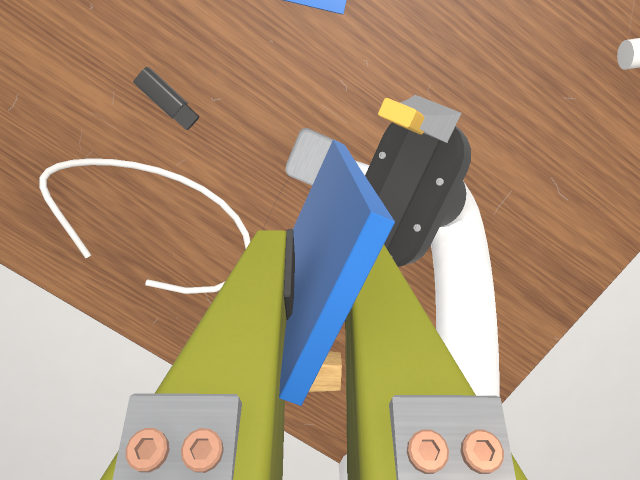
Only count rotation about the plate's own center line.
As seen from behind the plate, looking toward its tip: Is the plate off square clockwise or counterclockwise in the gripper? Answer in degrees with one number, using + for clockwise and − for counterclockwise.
24
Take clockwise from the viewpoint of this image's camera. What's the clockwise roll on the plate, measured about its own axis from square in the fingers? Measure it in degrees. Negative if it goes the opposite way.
24
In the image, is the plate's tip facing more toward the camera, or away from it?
away
